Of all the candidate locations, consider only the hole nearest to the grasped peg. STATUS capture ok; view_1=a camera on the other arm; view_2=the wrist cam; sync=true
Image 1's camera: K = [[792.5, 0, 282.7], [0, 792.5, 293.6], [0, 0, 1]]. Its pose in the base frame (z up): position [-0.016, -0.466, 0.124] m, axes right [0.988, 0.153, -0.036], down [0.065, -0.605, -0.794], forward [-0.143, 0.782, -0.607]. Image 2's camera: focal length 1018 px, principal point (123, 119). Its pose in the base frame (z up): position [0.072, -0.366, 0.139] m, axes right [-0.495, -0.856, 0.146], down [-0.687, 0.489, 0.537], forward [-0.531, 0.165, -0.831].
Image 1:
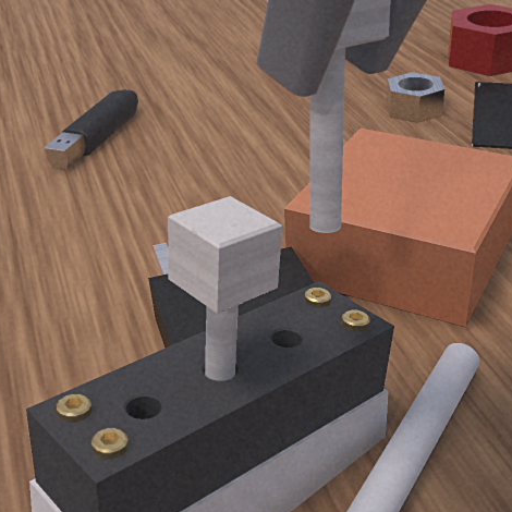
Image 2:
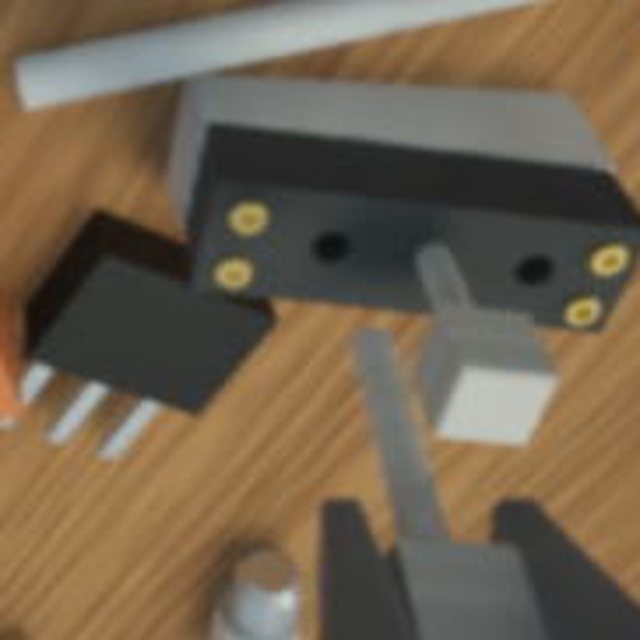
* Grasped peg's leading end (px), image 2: (370, 340)
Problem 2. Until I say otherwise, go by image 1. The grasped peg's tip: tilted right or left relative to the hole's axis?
Right
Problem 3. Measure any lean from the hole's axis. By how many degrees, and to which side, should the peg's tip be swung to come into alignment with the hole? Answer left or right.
5 degrees, left
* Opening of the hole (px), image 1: (286, 337)
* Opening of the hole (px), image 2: (331, 249)
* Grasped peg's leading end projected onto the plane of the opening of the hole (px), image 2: (334, 218)
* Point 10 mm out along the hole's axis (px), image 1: (290, 290)
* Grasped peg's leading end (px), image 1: (325, 226)
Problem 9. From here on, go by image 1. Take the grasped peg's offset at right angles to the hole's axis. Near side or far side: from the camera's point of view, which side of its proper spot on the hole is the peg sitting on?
Near side
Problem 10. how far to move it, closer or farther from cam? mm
farther, 3.1 mm
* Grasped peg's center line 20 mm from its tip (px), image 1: (327, 104)
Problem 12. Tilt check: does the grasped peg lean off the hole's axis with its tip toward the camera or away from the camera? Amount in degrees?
Toward, 3°
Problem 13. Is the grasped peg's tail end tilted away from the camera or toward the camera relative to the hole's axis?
Away
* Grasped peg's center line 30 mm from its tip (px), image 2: (433, 575)
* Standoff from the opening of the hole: 24.8 mm
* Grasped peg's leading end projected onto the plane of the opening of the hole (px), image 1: (312, 349)
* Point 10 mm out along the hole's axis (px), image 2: (344, 294)
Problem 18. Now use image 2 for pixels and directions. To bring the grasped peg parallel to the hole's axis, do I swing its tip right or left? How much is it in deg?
Left, 1°
